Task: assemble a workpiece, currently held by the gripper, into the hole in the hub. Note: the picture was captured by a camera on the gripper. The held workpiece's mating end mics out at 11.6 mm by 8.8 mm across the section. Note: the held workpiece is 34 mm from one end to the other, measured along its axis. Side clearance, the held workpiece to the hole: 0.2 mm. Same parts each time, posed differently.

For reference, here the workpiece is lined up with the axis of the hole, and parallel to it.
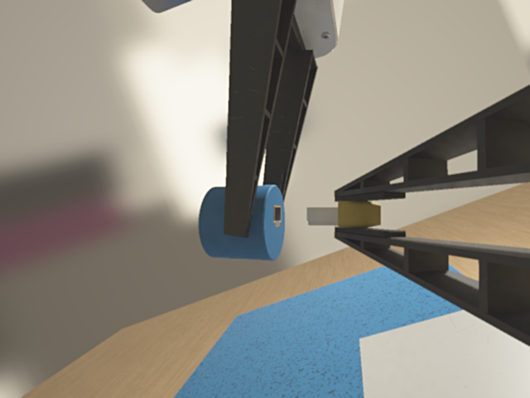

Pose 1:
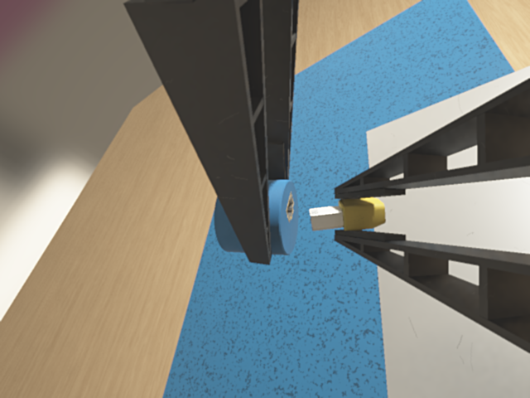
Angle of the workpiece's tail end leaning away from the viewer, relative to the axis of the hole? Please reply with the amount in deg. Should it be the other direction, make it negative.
11
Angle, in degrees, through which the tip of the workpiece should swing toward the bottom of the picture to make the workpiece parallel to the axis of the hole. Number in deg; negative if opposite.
-8
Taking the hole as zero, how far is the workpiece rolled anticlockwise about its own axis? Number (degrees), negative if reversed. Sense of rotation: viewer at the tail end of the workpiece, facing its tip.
-32
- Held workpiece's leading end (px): (310, 218)

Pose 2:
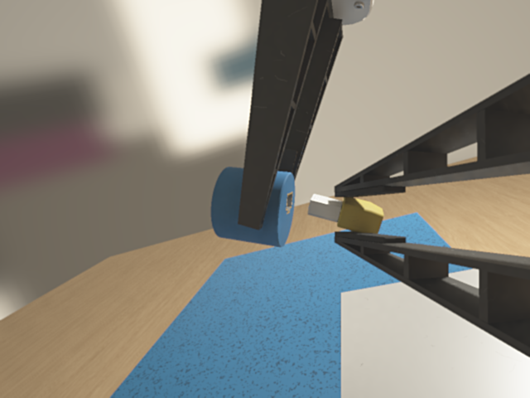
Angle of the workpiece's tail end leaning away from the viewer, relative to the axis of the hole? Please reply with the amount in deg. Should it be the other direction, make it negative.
3
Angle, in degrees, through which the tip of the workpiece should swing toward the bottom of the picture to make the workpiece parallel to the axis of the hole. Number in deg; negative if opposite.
8
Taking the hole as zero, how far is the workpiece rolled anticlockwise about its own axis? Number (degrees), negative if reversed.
8
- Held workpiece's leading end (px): (310, 202)

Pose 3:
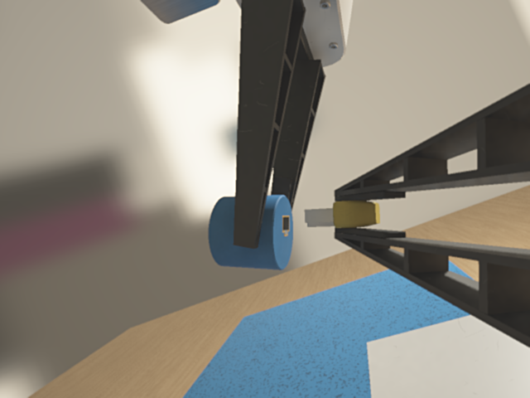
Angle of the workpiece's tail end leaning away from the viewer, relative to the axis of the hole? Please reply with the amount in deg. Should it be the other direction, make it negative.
-8
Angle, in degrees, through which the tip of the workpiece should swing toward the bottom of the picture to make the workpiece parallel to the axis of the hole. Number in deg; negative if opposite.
-3
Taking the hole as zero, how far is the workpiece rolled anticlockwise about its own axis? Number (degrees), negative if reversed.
-1
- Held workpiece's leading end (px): (308, 216)

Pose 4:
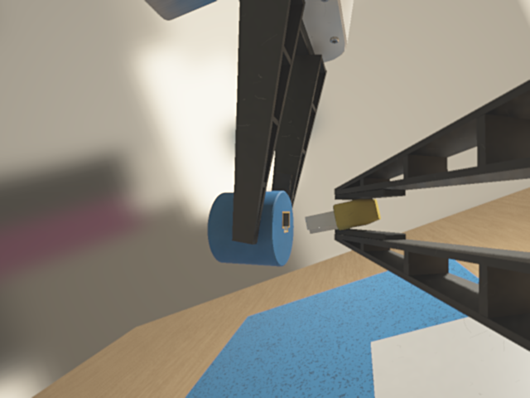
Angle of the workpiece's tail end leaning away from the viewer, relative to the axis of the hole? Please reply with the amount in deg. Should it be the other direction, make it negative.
-4
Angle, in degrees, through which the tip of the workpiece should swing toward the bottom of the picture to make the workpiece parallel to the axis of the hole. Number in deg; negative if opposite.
-12
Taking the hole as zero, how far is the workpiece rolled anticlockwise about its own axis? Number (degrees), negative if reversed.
0
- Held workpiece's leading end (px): (309, 223)

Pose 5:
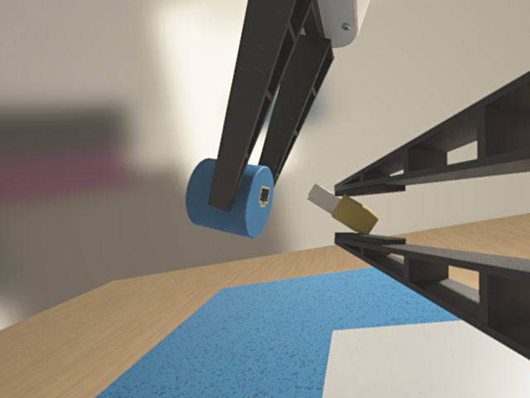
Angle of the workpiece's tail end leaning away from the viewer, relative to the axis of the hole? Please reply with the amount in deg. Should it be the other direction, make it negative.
-2
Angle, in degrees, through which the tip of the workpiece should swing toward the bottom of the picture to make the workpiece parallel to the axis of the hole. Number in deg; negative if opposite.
21
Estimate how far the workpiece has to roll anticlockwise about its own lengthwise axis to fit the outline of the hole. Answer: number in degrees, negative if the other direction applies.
0
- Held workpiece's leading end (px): (313, 190)

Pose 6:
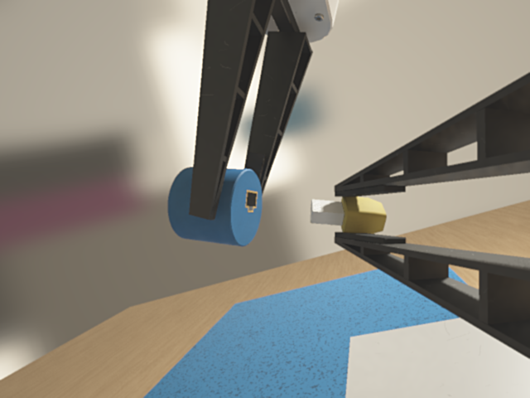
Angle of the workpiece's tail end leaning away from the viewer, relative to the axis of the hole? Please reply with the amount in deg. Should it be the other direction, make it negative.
17
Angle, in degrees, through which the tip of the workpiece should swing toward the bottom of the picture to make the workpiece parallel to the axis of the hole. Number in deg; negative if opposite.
0
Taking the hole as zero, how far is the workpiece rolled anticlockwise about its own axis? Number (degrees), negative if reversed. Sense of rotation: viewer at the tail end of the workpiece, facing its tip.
30
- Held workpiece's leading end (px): (311, 210)

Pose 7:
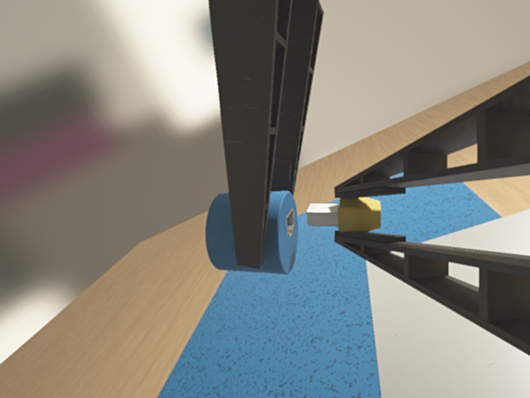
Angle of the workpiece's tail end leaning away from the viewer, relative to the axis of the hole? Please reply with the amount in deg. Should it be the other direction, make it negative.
0
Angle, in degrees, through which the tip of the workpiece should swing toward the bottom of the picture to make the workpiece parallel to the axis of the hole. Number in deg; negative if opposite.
0
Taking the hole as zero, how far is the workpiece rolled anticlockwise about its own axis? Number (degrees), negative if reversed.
3
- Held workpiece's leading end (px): (308, 214)
